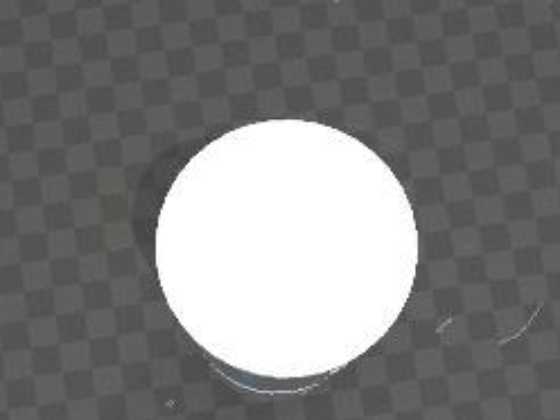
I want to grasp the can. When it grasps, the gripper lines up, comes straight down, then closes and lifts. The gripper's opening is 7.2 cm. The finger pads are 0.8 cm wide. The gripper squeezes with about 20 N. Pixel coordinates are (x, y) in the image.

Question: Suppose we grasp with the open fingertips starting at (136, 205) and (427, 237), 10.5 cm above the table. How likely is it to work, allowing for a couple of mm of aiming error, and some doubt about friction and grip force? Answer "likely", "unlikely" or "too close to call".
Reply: likely
